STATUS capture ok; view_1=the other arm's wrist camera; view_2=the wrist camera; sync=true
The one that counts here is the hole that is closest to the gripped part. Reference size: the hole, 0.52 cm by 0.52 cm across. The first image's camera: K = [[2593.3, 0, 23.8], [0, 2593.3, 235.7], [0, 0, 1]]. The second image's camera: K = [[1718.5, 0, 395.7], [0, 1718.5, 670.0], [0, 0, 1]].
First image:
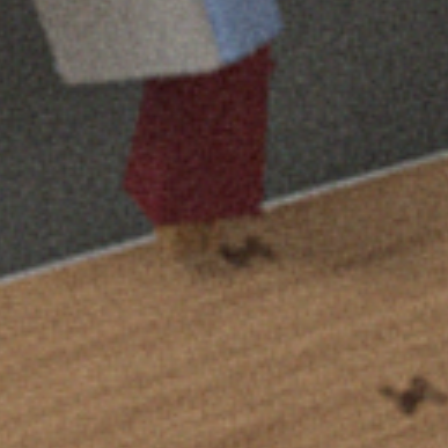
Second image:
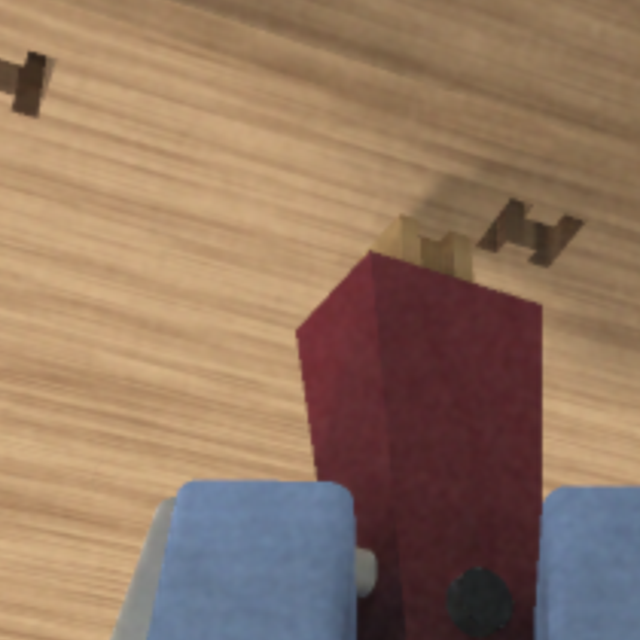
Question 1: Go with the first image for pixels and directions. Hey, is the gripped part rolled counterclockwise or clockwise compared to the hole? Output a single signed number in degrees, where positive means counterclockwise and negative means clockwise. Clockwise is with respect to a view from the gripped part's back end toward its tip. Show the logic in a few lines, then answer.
Across its tip, its midline runs from (163,246) to (207,242)
Matched to the hole, that would run from (165,248) to (205,240)
So it's rolled about 8° clockwise
Answer: -8
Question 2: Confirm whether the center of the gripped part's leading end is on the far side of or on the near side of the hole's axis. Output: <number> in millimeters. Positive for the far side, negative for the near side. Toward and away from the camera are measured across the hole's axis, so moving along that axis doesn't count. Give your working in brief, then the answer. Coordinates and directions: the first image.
The first image: tip at (185,244), hole at (246,252)
The second image: tip at (413,246), hole at (529,234)
Let g be the gap along the axis, d the offset away from the first image's camera, and s the offset to the right in the first image
s ≈ -6.3 mm
In the first image it looks 0.4 mm out along the axis: 0.85 g + 0.52 d + 0.01 s = 0.4
In the second image it looks -7.1 mm across the axis (right is positive): 0.88 d + 0.48 s = -7.1
Solving: g = 3.4 mm, d = -4.6 mm
Answer: -4.6
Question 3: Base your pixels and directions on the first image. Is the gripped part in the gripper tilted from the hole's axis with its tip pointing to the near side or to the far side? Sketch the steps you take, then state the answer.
Tip at (185,244)
10 mm back along its center line: (197,158)
If it were straight, that would be at (190,160)
The difference has a component of 2.5 px to the far side
At about 4.86 px/mm, that's 2.5 / 4.86 = 0.5 mm
Its back end leans asin(0.5 / 10) = 3° that way, so its tip points to the near side
Answer: Near side
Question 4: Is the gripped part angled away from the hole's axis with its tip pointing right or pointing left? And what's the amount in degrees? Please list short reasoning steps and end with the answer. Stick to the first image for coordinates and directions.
Tip at (185,244)
10 mm back along its center line: (197,158)
If it were straight, that would be at (190,160)
The difference has a component of 7.2 px right
At about 9.84 px/mm, that's 7.2 / 9.84 = 0.7 mm
Its back end leans asin(0.7 / 10) = 4° that way, so its tip points left
Answer: Left, 4°
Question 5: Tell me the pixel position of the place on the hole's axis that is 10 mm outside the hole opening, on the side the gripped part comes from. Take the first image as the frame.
(251,170)
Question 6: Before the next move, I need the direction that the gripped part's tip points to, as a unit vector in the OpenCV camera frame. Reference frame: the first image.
[-0.09, 0.87, 0.48]
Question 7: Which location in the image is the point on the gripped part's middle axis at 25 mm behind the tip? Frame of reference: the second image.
(439,621)
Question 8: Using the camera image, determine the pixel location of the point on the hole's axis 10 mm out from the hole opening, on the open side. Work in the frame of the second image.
(530,367)
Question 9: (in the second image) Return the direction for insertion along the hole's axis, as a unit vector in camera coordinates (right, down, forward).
[0.03, -0.91, 0.41]
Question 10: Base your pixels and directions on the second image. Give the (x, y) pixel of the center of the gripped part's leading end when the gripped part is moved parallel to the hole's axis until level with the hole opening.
(414,202)
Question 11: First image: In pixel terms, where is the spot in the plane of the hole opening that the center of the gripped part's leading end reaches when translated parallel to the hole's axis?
(184,271)
